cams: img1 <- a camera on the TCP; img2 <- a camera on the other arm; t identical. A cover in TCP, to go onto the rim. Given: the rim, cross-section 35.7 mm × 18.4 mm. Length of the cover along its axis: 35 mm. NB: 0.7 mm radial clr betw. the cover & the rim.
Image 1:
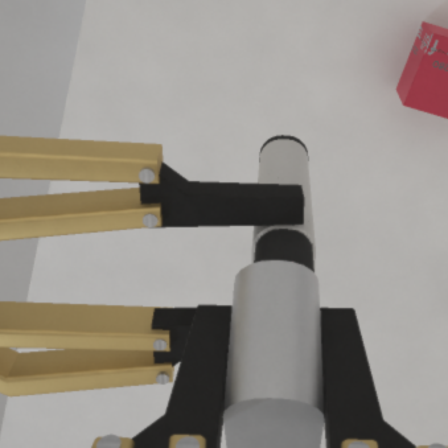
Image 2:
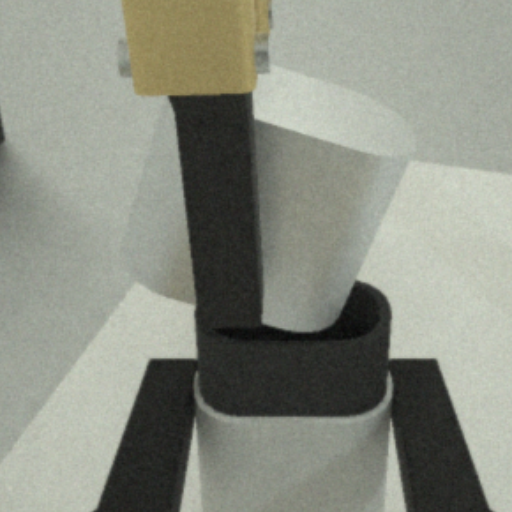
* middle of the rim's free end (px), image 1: (283, 309)
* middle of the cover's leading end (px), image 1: (276, 302)
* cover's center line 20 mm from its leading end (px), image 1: (274, 373)
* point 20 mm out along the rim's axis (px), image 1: (283, 360)
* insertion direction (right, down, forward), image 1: [0.02, -0.39, 0.92]
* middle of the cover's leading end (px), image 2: (232, 272)
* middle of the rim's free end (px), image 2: (293, 309)
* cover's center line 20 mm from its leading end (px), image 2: (268, 178)
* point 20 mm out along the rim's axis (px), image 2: (293, 215)
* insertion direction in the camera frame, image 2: [0.00, 0.91, 0.41]
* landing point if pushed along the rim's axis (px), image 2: (234, 317)
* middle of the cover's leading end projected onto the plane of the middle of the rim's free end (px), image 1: (276, 280)
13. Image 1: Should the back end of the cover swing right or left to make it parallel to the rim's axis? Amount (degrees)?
0 degrees
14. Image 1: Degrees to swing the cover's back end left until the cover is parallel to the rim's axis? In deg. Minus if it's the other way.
0
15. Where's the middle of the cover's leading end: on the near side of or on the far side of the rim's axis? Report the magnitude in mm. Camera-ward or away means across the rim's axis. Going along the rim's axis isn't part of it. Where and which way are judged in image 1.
11 mm to the near side
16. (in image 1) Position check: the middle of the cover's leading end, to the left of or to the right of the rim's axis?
left
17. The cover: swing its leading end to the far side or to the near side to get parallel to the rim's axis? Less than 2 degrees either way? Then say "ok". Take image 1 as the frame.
far side
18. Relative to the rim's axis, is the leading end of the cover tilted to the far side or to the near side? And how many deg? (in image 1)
19 degrees to the near side
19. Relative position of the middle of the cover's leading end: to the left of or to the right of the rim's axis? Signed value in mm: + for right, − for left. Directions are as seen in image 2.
-11
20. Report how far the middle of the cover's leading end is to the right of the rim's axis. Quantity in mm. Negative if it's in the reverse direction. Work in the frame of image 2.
-11
